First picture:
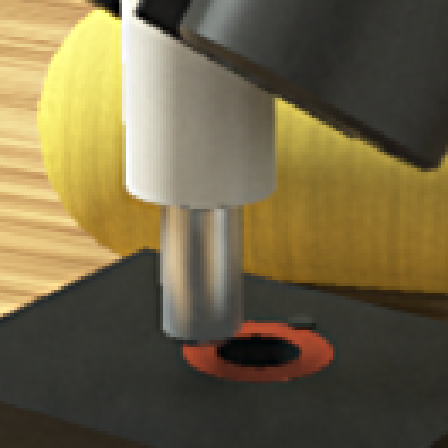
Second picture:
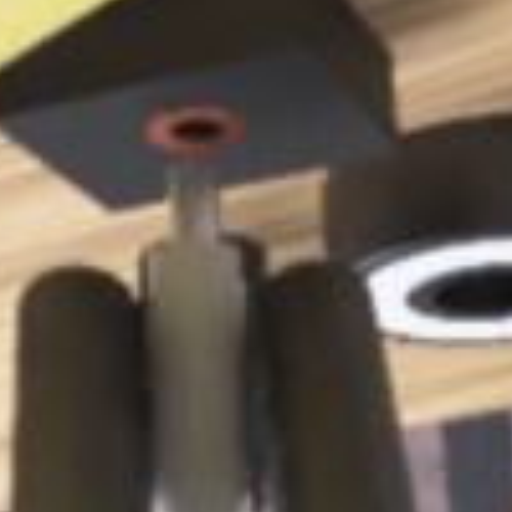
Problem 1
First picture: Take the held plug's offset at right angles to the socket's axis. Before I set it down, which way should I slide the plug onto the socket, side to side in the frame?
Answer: Right
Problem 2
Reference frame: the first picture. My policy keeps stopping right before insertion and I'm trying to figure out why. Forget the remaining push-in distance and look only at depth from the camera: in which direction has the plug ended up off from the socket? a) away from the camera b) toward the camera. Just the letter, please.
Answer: b
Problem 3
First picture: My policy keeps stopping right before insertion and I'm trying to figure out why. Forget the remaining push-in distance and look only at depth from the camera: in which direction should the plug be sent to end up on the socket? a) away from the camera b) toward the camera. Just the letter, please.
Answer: a
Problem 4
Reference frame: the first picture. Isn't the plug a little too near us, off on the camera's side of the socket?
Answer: Yes
